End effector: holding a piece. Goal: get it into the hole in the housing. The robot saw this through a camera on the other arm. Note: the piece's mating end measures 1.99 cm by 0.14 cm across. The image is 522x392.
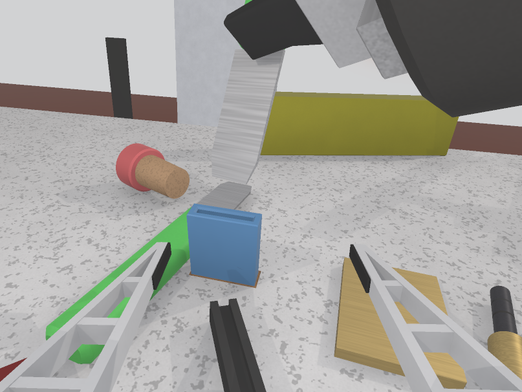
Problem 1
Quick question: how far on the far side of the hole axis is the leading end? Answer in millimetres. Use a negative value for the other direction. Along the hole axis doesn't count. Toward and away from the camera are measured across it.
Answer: 4.5

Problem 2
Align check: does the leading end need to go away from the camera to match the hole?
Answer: no

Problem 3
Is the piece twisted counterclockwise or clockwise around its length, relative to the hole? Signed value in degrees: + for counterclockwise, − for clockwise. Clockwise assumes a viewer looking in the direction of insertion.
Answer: -25

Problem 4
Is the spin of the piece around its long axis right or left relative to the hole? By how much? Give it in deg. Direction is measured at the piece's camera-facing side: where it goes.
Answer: 25 degrees left

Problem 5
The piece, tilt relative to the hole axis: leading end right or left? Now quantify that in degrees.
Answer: 13 degrees left

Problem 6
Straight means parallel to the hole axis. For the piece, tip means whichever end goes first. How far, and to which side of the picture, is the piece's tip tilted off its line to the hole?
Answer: 13° to the left

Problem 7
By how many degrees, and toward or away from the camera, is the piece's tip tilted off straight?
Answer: 29 degrees, toward the camera.

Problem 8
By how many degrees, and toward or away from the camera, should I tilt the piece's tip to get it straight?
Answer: 29 degrees, away from the camera.
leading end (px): [228, 180]
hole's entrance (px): [224, 213]
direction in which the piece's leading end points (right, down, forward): [-0.23, 0.97, 0.08]
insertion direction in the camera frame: [-0.02, 0.83, 0.56]
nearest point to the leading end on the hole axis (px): [224, 186]
